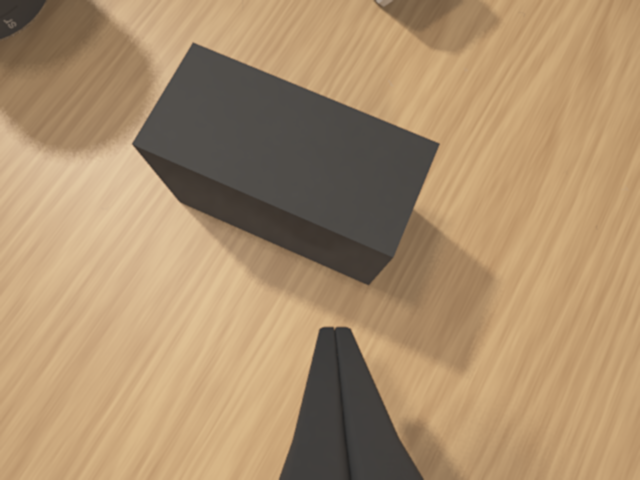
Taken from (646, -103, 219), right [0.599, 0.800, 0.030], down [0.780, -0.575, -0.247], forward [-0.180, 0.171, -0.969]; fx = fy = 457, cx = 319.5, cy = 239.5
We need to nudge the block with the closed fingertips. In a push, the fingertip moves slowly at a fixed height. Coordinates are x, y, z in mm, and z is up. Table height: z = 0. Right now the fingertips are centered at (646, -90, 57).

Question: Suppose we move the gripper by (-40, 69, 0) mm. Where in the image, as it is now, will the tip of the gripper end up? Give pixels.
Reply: (413, 140)

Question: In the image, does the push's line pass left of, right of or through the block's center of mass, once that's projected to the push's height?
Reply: Right of it

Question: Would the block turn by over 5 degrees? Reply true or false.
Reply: true
